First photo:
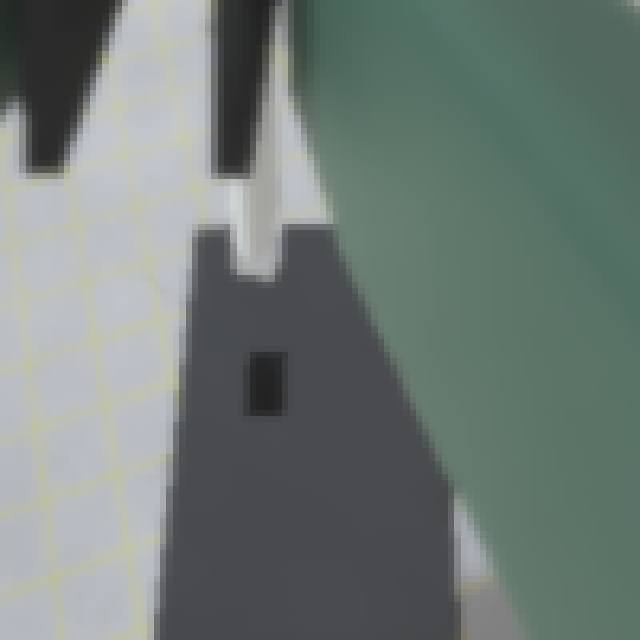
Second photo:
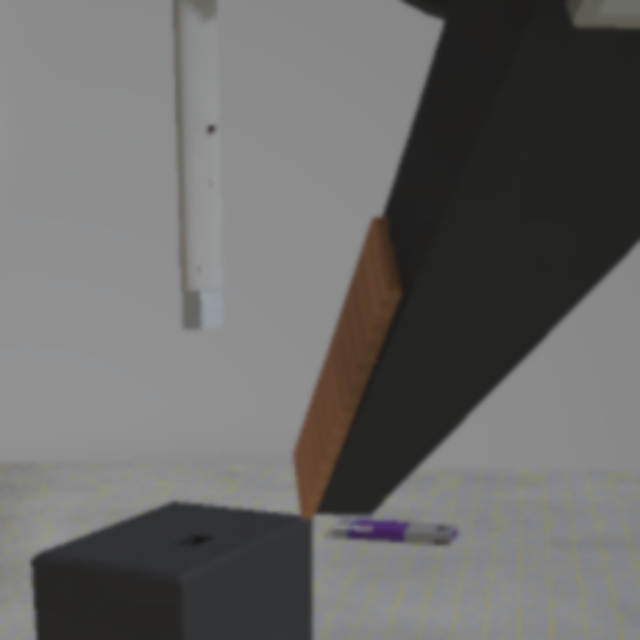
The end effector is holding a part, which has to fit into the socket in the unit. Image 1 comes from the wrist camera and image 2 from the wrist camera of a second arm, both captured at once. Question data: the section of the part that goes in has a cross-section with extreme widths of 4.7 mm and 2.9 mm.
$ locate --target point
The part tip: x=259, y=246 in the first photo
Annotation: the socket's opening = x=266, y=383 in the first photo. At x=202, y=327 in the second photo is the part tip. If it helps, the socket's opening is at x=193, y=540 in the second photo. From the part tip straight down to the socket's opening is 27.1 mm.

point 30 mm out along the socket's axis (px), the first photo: x=252, y=166
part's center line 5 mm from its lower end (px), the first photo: x=256, y=205
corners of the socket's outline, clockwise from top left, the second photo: x=172, y=543, x=193, y=534, x=214, y=537, x=194, y=546
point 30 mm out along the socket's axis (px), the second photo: x=187, y=308
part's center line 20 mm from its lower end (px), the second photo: x=198, y=164
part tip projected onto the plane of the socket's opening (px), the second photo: x=207, y=532
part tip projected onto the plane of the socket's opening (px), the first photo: x=270, y=439
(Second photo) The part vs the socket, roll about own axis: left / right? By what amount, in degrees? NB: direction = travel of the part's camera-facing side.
Hard to tell from this view: somewhere between 18.0° left and 10.0° right. I'd look again from closer, or from another side.
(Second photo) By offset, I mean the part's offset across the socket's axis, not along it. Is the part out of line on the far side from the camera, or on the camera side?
On the far side from the camera, 4.2 mm.
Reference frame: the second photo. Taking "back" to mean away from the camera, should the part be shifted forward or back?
forward
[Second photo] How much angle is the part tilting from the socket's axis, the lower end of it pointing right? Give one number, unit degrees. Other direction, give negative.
0.0
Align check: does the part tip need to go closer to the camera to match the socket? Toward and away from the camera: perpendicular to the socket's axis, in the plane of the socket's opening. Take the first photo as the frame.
no
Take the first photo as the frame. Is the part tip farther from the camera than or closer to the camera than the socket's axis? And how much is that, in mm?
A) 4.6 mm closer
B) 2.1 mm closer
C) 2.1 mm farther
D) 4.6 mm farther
A
